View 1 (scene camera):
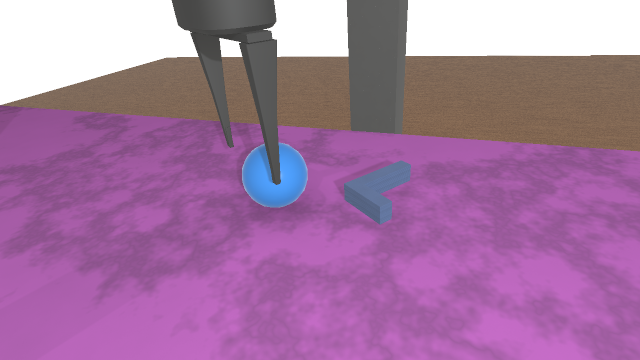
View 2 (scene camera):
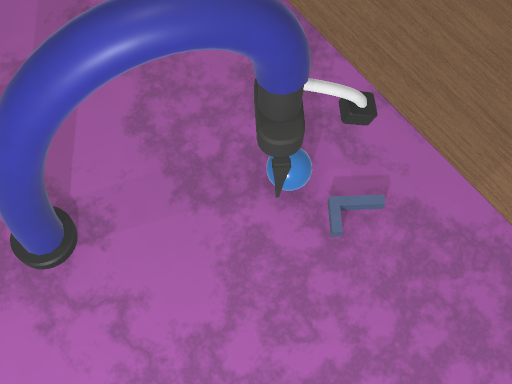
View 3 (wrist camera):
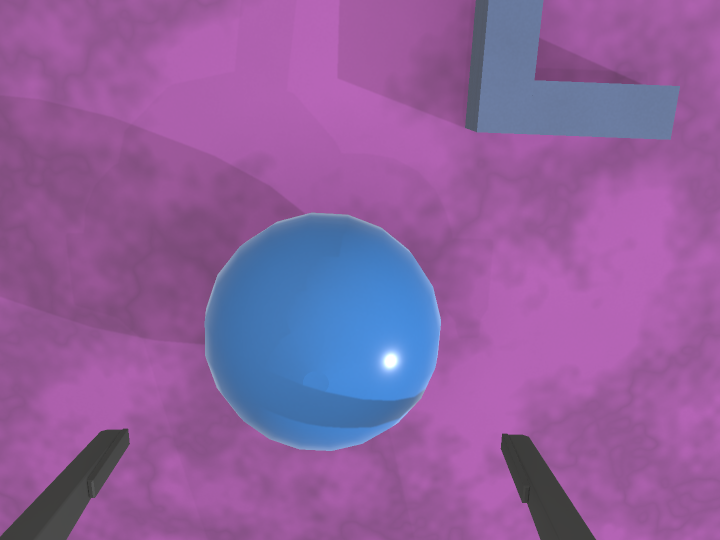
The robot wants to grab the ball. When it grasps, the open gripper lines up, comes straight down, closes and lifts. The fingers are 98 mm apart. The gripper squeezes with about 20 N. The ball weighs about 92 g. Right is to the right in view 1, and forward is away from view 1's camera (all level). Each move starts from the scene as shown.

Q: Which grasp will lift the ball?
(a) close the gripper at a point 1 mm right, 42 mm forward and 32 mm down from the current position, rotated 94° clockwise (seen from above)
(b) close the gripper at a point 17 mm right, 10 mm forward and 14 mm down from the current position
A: (b)
